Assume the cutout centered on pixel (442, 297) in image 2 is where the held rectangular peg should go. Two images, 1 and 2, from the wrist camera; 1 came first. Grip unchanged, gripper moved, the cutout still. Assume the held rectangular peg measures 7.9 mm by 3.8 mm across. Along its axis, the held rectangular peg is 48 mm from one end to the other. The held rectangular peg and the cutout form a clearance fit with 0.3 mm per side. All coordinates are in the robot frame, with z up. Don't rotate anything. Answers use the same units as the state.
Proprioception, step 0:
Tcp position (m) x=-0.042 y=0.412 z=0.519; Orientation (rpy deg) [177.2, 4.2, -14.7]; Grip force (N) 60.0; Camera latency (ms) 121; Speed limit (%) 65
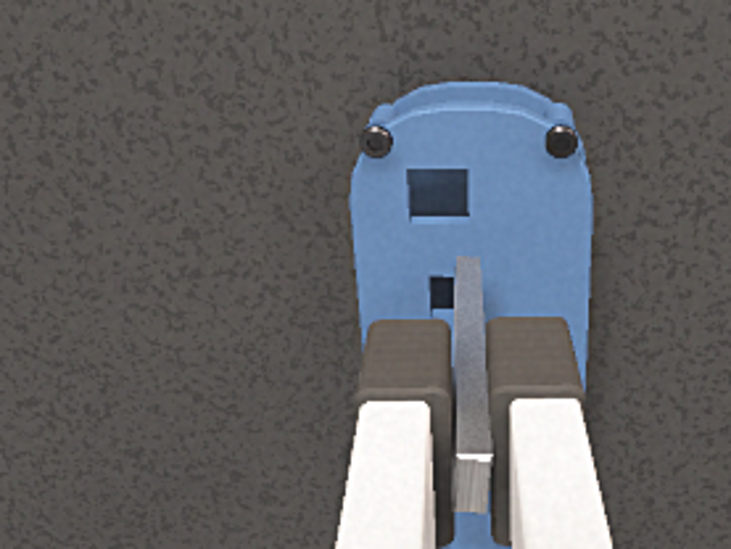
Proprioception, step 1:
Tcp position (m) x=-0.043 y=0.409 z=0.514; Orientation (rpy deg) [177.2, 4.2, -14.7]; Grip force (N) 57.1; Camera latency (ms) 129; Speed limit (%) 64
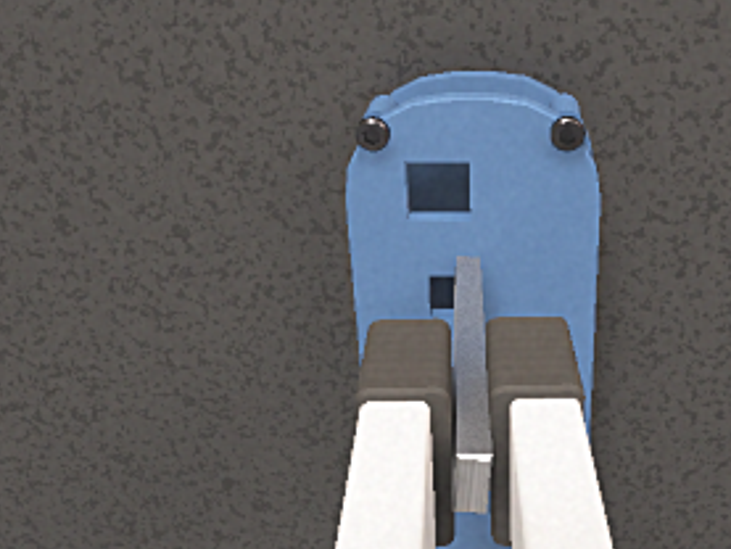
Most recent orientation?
[177.2, 4.2, -14.7]
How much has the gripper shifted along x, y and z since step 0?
x=-0.001 y=-0.003 z=-0.005
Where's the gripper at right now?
x=-0.043 y=0.409 z=0.514
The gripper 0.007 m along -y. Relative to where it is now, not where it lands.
x=0.000 y=-0.007 z=0.000
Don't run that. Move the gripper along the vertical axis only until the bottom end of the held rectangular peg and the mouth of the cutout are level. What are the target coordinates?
x=-0.043 y=0.409 z=0.514
